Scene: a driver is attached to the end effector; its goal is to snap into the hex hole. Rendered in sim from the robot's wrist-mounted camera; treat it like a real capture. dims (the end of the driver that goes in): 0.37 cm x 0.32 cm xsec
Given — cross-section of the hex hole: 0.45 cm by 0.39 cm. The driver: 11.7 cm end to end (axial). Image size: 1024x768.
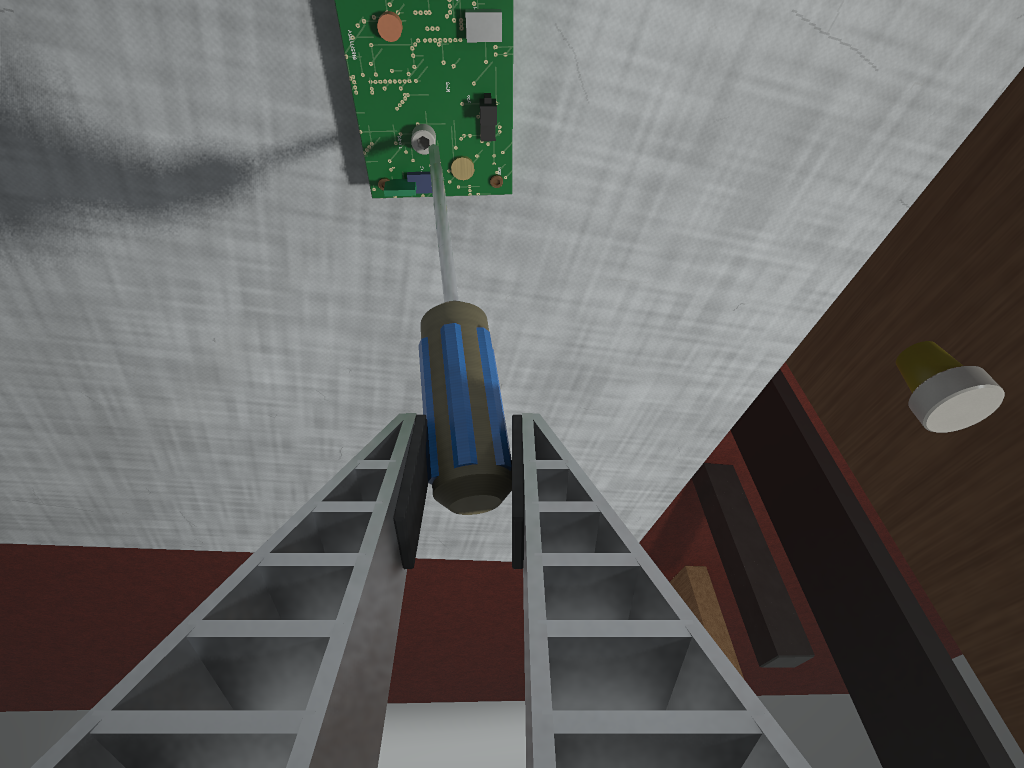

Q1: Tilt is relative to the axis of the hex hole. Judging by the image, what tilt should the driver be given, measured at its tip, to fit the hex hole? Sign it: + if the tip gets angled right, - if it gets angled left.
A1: 6°
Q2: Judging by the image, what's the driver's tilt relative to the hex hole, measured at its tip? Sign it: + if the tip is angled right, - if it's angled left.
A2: -6°
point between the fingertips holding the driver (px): [470, 438]
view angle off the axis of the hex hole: 23 degrees
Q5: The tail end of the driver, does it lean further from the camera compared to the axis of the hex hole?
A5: yes
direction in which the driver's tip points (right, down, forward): [-0.15, -0.83, 0.54]
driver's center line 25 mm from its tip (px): [439, 200]
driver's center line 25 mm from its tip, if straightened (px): [431, 186]
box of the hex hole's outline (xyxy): [416, 136, 429, 149]
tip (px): [433, 148]
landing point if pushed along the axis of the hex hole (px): [433, 143]
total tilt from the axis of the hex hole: 12 degrees
